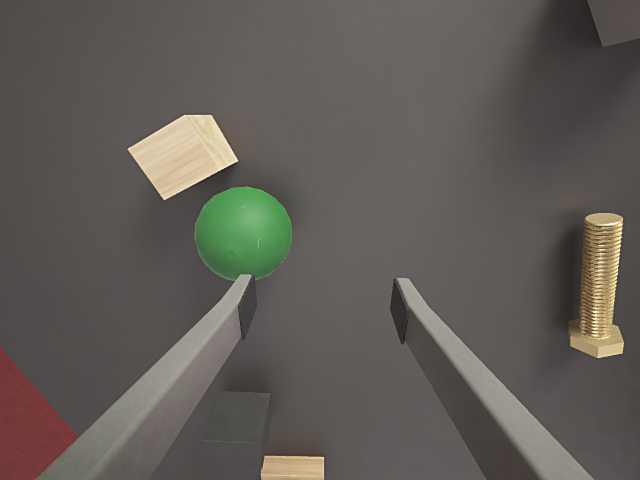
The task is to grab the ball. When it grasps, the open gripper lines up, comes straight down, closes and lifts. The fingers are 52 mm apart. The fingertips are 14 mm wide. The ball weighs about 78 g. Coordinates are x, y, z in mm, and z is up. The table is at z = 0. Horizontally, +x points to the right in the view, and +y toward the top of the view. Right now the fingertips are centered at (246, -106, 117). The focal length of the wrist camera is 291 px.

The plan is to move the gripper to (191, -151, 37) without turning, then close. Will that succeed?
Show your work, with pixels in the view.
Open fingertips: (209, 280) and (283, 282)
Their height above the table: 37 mm
Way in: clear.
The fingers overlap it by 11 mm from their tips.
They meet a corner or a slope.
That's too steep for friction to hold.
Answer: No.

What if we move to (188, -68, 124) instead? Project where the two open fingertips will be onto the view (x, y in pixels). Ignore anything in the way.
(54, 199) and (218, 202)

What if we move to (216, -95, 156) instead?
(94, 340) and (303, 346)

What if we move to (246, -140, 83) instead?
(275, 308) and (372, 311)

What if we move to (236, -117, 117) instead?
(231, 313) and (361, 316)
